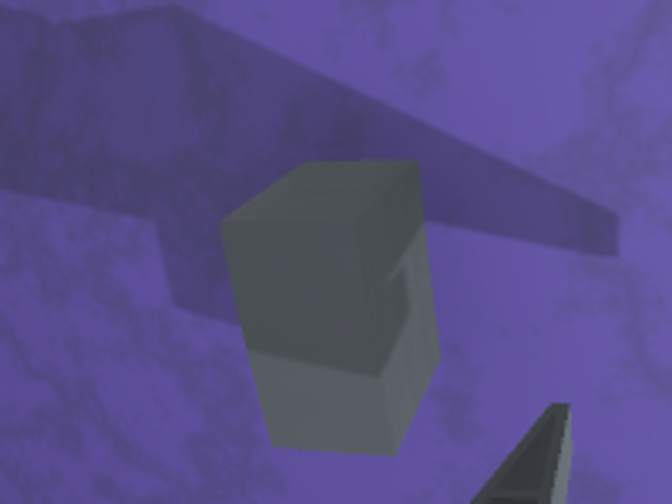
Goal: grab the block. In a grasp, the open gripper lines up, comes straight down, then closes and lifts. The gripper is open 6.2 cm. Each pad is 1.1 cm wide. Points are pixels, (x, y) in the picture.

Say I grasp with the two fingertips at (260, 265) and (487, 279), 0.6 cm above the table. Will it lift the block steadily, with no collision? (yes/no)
yes
